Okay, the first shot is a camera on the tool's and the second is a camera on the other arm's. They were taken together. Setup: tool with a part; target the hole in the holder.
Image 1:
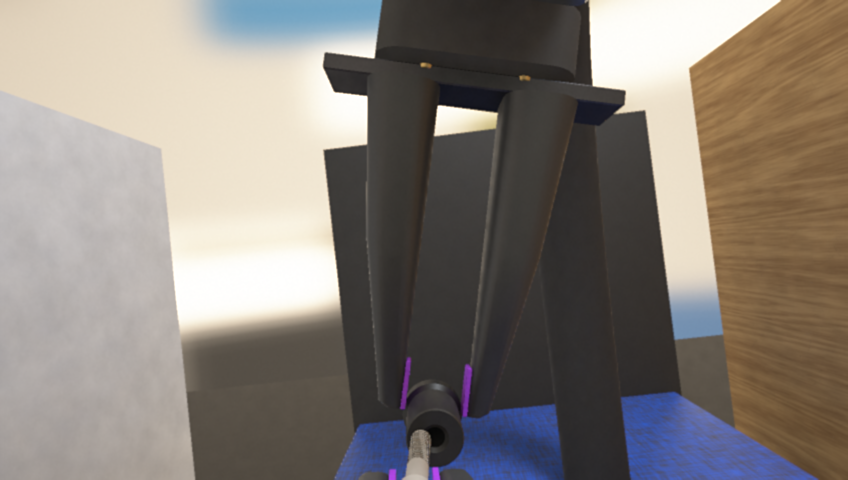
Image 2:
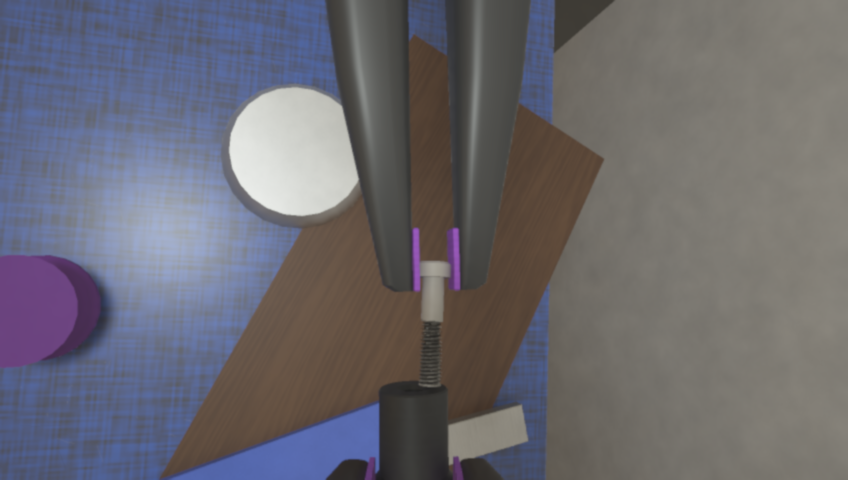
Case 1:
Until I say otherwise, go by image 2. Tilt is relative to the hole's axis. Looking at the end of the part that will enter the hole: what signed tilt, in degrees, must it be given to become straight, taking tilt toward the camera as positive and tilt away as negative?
-5°
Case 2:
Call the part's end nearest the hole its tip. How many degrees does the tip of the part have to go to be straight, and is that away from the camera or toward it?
5°, away from the camera
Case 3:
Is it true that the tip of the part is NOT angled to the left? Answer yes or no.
no
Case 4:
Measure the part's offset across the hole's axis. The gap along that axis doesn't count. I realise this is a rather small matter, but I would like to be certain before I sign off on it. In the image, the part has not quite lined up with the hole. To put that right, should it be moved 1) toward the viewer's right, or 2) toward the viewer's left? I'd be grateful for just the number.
2
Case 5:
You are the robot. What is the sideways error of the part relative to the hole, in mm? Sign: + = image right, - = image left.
+4 mm
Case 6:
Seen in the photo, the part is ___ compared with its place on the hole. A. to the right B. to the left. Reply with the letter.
A
